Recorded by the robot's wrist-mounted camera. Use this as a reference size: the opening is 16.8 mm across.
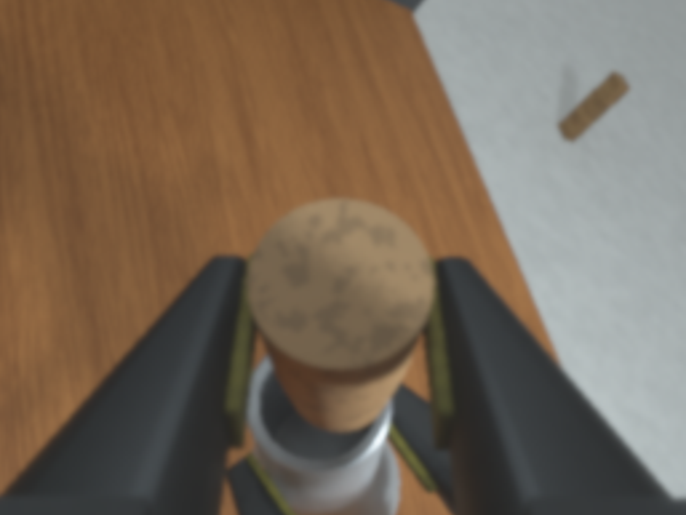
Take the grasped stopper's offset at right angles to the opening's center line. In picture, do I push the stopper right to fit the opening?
No

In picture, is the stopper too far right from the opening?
Yes

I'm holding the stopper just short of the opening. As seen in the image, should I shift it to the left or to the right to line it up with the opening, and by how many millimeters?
To the left, 2.8 mm
